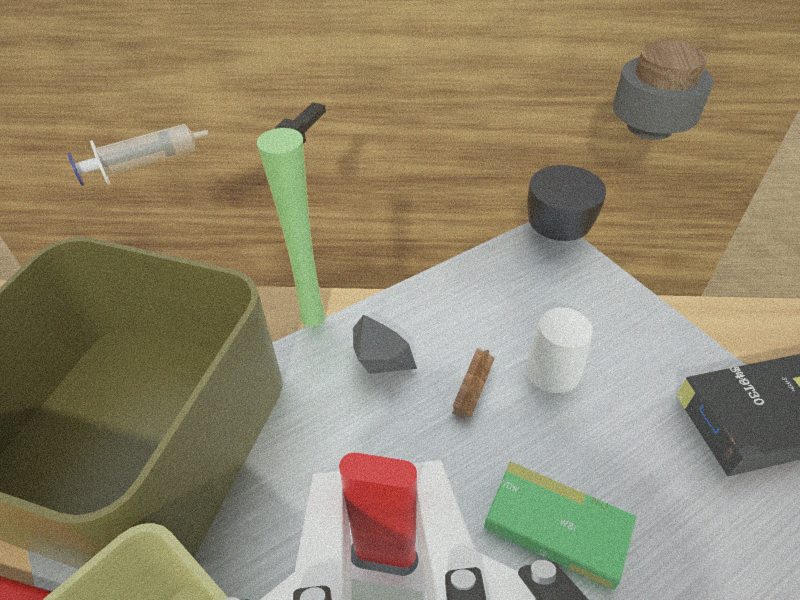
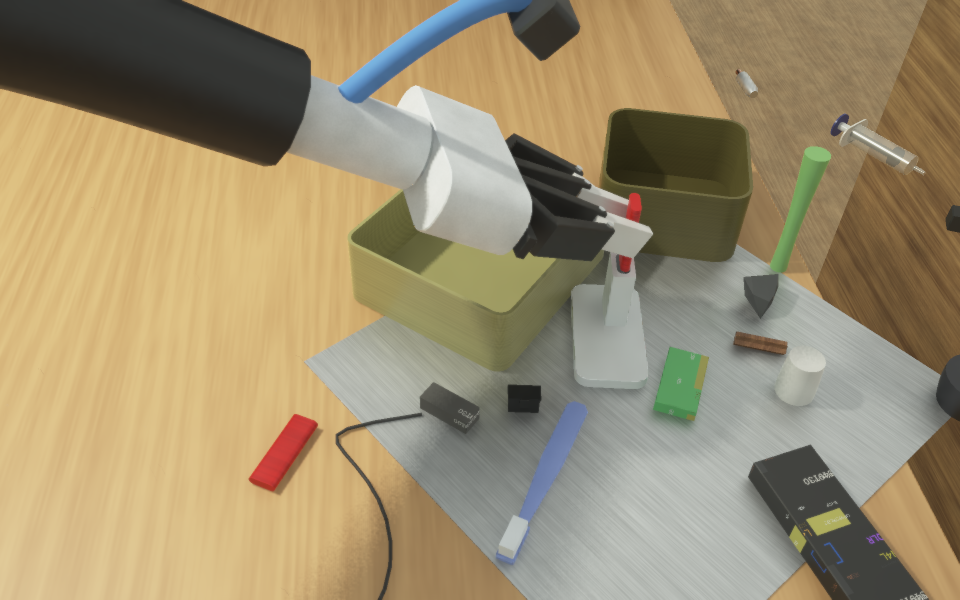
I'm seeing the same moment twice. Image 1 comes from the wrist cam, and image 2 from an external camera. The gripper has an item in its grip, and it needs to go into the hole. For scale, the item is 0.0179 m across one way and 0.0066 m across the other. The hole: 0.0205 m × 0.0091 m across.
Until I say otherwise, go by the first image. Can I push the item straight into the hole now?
Yes. It's lined up and straight, so push it straight in.

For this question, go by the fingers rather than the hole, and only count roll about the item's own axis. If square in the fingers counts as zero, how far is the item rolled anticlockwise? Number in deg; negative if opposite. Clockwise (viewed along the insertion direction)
-16
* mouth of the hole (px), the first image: x=383, y=556
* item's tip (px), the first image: x=384, y=552
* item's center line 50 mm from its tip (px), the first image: x=378, y=473
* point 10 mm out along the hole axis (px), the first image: x=382, y=543
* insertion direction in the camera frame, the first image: [0.01, 0.68, 0.74]
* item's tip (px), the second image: x=624, y=262
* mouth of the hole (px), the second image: x=623, y=263
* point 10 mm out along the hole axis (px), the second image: x=625, y=252
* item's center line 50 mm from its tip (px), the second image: x=635, y=204
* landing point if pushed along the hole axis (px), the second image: x=624, y=263
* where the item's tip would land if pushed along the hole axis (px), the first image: x=385, y=553
